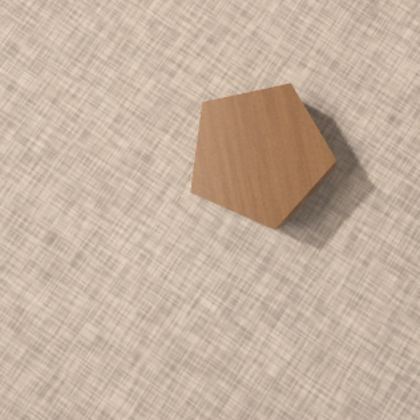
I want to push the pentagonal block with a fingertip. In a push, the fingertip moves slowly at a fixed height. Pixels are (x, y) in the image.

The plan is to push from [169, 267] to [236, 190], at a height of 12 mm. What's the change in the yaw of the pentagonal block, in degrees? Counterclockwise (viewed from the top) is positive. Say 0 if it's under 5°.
0
